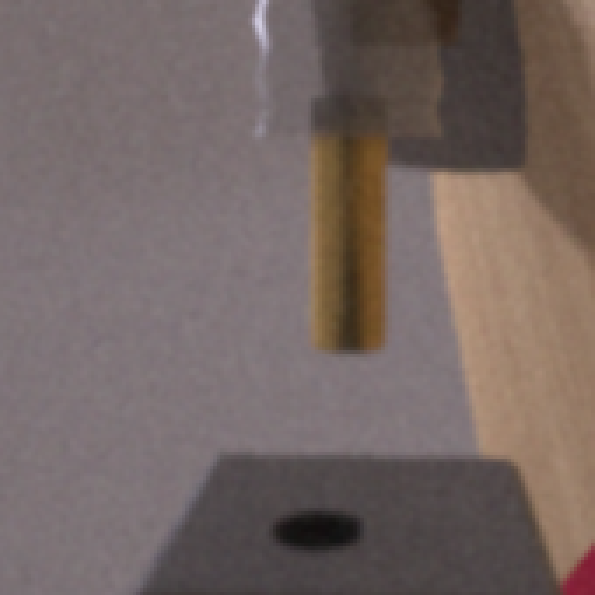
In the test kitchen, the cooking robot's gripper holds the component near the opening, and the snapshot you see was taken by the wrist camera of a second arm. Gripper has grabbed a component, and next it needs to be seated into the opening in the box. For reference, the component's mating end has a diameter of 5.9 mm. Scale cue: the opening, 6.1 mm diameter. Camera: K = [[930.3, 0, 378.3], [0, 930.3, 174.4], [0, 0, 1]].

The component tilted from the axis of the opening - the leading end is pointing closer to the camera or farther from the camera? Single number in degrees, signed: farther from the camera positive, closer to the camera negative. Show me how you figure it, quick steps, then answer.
If it were straight, the component would be seen about 77° from end-on
It's seen about 77° from end-on
Its tail end leans 77 - 77 = 0°
Answer: 0

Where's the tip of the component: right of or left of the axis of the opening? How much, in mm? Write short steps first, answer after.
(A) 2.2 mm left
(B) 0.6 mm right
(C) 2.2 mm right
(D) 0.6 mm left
Leading end at [348, 345], opening at [319, 529]
Gap along the axis ≈ 11.6 mm
Pushed straight in, it lands at [348, 492]
Its miss has a component of 28.8 px right
Scale that way ≈ 13.39 px/mm
Offset = 28.8 / 13.39 = 2.2 mm
Answer: C

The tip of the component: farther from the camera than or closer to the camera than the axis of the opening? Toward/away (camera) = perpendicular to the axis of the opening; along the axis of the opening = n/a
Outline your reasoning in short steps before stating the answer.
Leading end at [348, 345], opening at [319, 529]
Gap along the axis ≈ 11.6 mm
Pushed straight in, it lands at [348, 492]
Its miss has a component of 37.0 px farther from the camera
Scale that way ≈ 5.36 px/mm
Offset = 37.0 / 5.36 = 6.9 mm
Answer: farther
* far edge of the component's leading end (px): [348, 337]
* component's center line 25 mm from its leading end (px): [350, 22]
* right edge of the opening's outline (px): [362, 529]
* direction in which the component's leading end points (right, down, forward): [-0.01, 1.00, 0.04]
